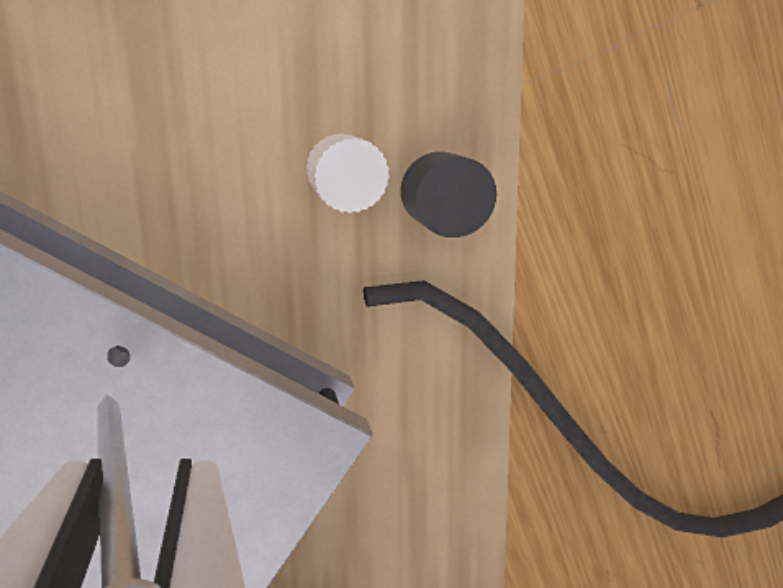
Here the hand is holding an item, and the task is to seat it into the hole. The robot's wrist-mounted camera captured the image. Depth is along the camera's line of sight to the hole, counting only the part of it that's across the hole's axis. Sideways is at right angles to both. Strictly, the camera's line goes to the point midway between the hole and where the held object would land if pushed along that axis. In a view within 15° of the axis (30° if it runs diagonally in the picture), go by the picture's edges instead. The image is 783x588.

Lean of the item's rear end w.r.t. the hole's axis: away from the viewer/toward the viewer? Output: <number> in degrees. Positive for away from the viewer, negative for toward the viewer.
-12
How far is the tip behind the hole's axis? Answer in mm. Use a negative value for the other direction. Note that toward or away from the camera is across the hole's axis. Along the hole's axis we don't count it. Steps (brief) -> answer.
Tip at (107,395), hole at (118,356)
Gap along the axis ≈ 4.9 mm
Pushed straight in, it lands at (112,383)
Its miss has a component of 27.3 px away from the viewer
Scale that way ≈ 4.18 px/mm
Offset = 27.3 / 4.18 = 6.5 mm
Final answer: 6.5
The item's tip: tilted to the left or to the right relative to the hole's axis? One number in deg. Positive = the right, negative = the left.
-11
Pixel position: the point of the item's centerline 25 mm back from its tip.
(112,458)
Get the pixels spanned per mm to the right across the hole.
4.6
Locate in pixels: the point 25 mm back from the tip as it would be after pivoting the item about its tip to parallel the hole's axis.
(71,478)
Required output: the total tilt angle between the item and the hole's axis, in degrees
17
